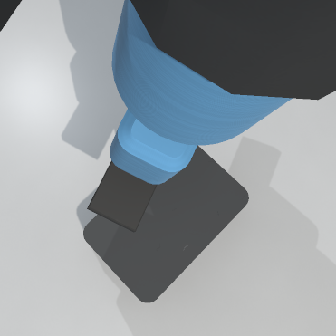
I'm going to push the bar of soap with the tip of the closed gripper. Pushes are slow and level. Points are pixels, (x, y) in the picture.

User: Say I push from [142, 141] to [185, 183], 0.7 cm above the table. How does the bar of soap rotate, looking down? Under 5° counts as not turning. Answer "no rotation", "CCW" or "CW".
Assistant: CW
